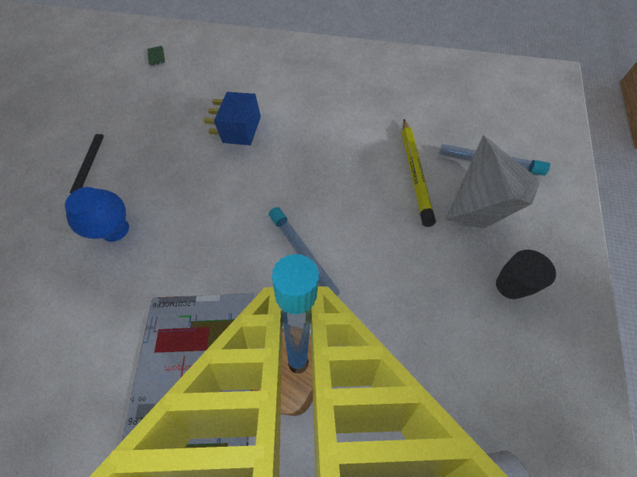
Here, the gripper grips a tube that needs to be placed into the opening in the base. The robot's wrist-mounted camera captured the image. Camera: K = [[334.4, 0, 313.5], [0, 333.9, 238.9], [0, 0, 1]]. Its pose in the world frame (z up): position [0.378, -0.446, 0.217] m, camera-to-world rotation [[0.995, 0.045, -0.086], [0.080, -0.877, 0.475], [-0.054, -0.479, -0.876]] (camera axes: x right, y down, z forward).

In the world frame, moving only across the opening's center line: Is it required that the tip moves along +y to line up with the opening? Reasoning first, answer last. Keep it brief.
Move right ≈ -2.8 mm, along [1.00, 0.08, 0.00]
Move down in the image ≈ -3.3 mm, along [0.08, -1.00, 0.00]
y: -2.8 × 0.08 + -3.3 × -1.0 = 3.1 mm
So: yes

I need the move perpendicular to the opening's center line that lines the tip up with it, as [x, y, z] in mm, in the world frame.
[-3.0, 3.0, 0.0]

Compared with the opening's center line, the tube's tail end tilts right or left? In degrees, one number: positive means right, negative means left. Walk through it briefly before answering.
Tip at (297, 359)
50 mm back along its center line: (296, 320)
If it were straight, that would be at (281, 330)
The difference has a component of 15.1 px right
At about 3.39 px/mm, that's 15.1 / 3.39 = 4.5 mm
Its tail end leans asin(4.5 / 50) = 5° that way, so its tip points left
So: 5

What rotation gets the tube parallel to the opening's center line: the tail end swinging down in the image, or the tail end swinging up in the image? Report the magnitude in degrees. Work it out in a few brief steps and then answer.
Tip at (297, 359)
50 mm back along its center line: (296, 320)
If it were straight, that would be at (281, 330)
The difference has a component of 10.2 px up in the image
At about 3.41 px/mm, that's 10.2 / 3.41 = 3.0 mm
Its tail end leans asin(3.0 / 50) = 3° that way, so its tip points down in the image
So: down, 3°

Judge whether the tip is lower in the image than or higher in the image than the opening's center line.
lower

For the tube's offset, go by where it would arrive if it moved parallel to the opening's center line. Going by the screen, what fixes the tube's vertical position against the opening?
Bring it higher

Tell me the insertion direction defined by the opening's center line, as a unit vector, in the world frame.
[0.00, 0.00, -1.00]

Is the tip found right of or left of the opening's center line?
right

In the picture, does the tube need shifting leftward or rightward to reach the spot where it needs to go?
It needs shifting leftward.

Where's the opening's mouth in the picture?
(298, 362)

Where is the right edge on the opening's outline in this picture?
(308, 362)

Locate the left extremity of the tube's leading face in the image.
(288, 359)

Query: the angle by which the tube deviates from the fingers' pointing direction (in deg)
77°

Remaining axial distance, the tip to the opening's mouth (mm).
Can't tell exactly from nearly end-on: about 19 to 38 mm. A side view would settle it.

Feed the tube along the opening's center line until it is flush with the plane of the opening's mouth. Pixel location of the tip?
(303, 369)
